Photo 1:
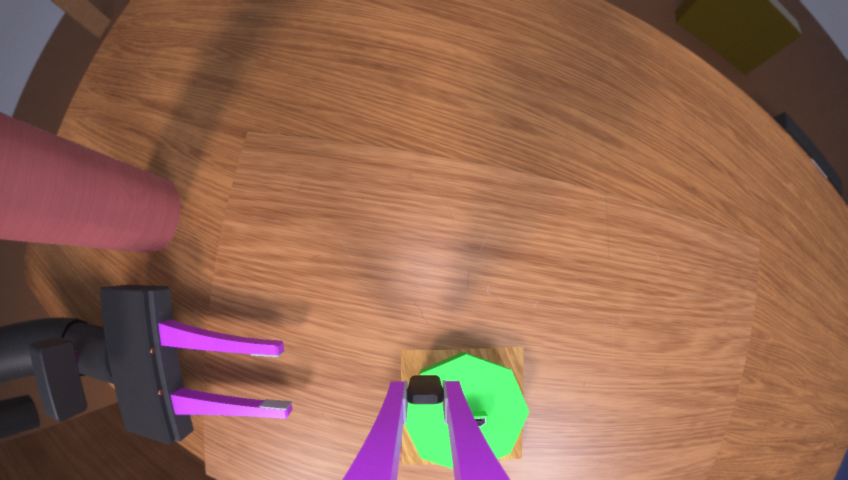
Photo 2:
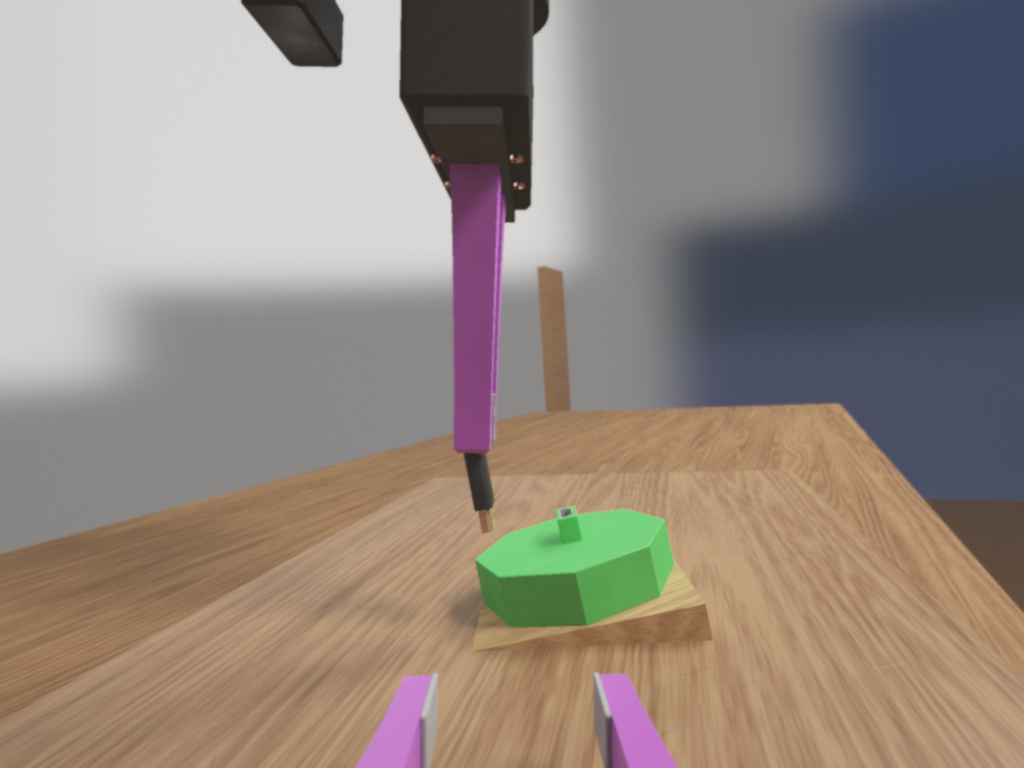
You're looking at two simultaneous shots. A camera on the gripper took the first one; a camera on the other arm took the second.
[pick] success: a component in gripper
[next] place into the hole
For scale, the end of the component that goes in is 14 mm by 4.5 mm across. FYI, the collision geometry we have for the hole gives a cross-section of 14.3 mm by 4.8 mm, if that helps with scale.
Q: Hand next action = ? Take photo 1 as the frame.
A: Move the component 30.2 mm to the right and 30.9 mm toward the bottom of the picture. Then guide it straight in.
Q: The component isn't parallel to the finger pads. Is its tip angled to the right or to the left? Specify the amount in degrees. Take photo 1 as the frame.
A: 0°
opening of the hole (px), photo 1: (473,422)
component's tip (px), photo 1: (425,378)
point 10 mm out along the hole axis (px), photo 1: (475,427)
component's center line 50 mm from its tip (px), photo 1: (425,399)
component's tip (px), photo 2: (489,528)
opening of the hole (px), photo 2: (565,512)
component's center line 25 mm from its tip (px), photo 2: (477,467)
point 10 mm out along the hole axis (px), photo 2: (561,490)
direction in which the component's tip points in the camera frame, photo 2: [0.19, 0.98, 0.02]
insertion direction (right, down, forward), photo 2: [0.22, 0.98, 0.03]
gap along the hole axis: 7.6 mm
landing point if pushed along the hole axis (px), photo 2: (493,546)
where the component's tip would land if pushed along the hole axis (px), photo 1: (425,376)
